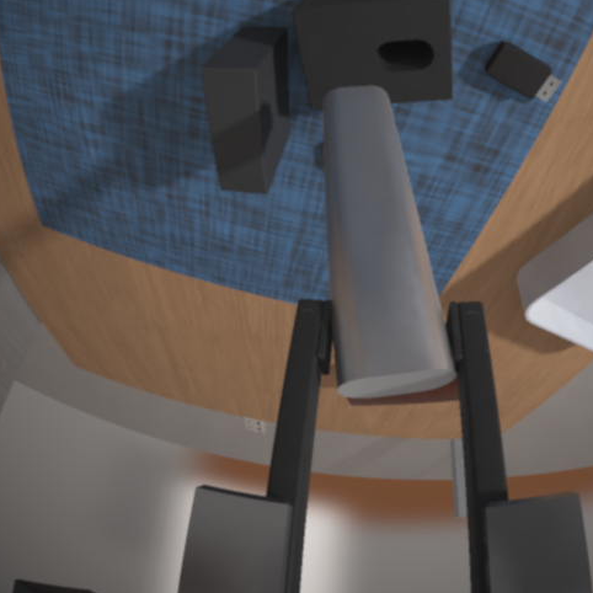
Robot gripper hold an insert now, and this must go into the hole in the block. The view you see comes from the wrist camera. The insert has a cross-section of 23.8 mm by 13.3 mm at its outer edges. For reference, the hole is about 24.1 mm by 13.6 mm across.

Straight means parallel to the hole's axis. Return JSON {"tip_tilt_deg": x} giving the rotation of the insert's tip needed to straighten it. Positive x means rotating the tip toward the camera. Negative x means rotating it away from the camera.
{"tip_tilt_deg": -5}
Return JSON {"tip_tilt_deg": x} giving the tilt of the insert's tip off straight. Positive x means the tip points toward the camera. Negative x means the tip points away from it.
{"tip_tilt_deg": 5}
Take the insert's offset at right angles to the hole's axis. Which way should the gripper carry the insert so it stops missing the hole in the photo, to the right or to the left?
It should carry it to the right.
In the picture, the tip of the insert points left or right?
left
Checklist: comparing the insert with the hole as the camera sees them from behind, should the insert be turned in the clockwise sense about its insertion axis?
No
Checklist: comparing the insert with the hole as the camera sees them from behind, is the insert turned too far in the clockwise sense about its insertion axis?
Yes
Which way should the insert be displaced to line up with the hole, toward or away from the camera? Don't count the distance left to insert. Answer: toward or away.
toward
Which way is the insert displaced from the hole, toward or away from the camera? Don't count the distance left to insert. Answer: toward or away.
away
